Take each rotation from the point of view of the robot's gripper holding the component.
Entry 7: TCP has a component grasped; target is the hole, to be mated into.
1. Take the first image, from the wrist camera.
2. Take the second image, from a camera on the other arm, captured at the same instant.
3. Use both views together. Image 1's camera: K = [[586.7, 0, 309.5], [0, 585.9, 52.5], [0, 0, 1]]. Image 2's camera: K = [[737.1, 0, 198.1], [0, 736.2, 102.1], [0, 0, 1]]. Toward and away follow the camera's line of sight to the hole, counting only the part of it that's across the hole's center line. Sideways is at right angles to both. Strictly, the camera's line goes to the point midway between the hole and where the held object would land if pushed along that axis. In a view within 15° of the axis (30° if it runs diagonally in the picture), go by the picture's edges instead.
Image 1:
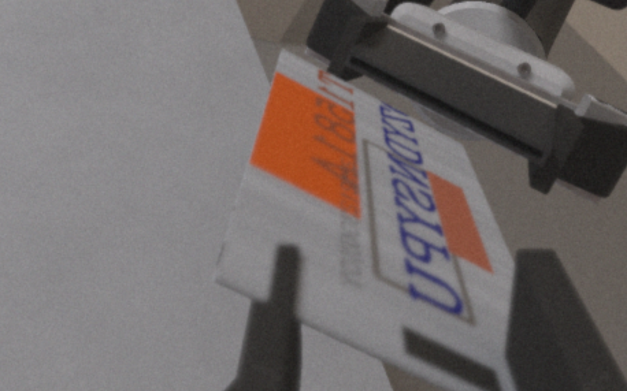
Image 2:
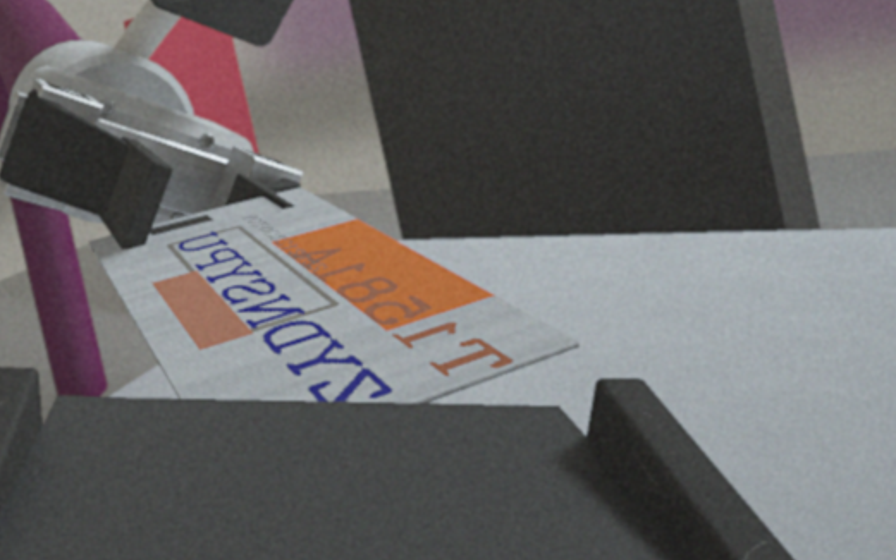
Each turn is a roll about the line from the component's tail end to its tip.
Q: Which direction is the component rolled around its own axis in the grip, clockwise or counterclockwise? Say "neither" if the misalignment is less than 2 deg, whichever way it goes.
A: clockwise
